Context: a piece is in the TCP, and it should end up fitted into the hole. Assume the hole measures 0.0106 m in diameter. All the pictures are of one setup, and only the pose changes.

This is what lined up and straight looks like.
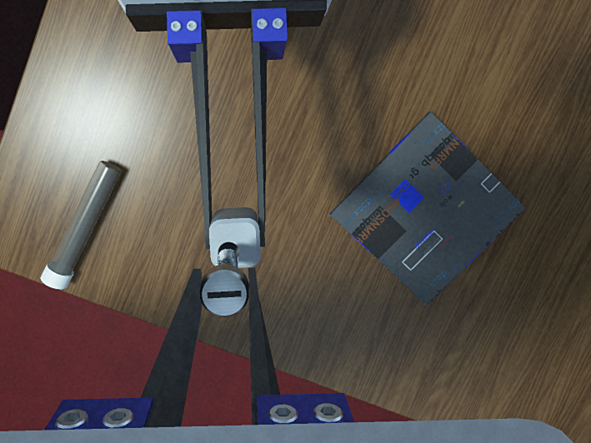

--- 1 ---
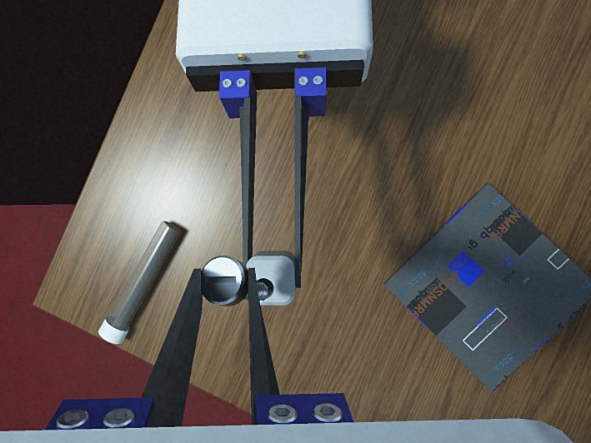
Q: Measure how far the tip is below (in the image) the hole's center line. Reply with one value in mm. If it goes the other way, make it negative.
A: -2.1
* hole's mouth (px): (263, 288)
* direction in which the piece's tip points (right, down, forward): [0.32, 0.30, 0.90]
